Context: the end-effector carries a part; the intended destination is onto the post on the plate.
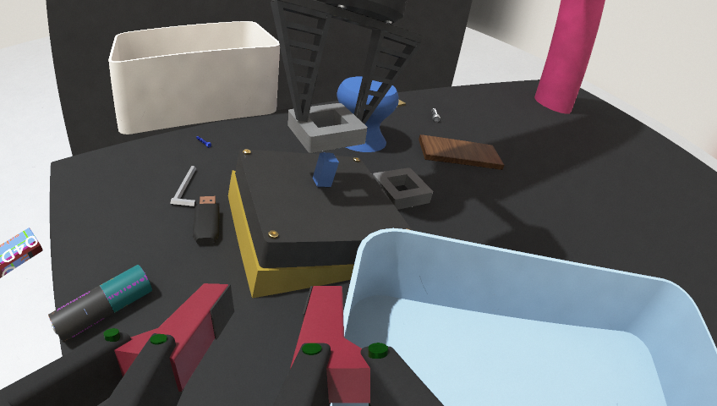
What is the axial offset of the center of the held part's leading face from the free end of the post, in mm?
14.7 mm
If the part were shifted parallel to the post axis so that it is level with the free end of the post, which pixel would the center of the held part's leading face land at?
(319, 153)
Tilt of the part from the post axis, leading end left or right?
right
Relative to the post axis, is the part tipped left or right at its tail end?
left
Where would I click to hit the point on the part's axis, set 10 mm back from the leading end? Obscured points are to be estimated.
(326, 120)
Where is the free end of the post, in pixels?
(330, 155)
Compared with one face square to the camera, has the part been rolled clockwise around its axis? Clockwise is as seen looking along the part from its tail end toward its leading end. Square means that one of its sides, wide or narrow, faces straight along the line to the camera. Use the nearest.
no
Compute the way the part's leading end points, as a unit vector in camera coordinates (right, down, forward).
[-0.11, 0.78, 0.61]
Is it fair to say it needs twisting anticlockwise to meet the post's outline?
No
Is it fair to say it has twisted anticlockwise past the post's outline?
Yes
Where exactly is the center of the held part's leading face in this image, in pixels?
(325, 134)
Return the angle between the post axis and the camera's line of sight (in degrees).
64°
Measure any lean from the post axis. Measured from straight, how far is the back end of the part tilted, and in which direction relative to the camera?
6°, toward the camera
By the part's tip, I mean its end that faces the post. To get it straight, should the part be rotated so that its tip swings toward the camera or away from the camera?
Toward the camera
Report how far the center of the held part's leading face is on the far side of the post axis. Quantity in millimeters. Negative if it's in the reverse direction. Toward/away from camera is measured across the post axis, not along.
-2.5
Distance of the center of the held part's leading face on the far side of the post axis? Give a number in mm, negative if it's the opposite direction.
-2.5
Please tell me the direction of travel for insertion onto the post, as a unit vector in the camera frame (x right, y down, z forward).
[-0.30, 0.80, 0.52]
